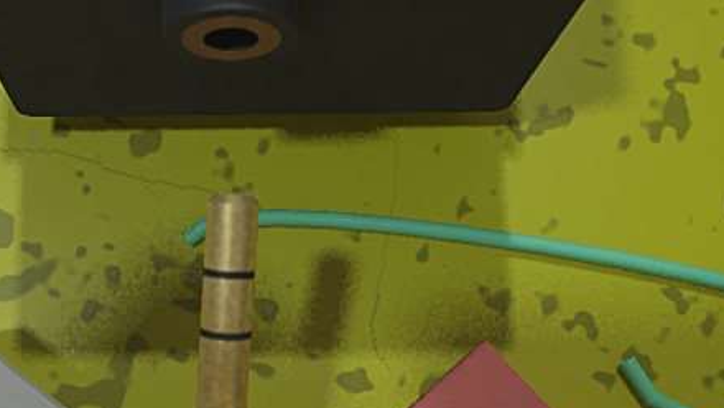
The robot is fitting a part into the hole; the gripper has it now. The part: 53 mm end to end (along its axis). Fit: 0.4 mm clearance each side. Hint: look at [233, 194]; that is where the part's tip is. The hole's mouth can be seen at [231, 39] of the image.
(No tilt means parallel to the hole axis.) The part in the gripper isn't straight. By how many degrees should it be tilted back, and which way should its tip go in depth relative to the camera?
20°, tip away from the camera
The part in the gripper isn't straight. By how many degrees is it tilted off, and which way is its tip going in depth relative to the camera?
20°, tip toward the camera
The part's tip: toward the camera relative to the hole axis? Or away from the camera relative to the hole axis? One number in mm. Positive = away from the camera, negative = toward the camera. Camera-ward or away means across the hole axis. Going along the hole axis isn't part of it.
-0.2
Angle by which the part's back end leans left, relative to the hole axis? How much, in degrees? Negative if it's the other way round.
4
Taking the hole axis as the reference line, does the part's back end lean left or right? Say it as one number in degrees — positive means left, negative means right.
4
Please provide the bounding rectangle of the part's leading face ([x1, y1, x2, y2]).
[215, 192, 251, 195]
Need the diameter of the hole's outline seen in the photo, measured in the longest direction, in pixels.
56
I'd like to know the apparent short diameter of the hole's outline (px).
24
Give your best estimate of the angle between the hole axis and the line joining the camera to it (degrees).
66
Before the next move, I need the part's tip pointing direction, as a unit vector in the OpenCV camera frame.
[0.06, -0.98, -0.17]
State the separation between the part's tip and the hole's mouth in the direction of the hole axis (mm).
20.0
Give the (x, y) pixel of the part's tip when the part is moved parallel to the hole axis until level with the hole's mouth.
[231, 38]
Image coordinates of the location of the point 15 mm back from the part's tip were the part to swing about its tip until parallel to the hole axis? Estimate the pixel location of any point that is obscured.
[235, 316]
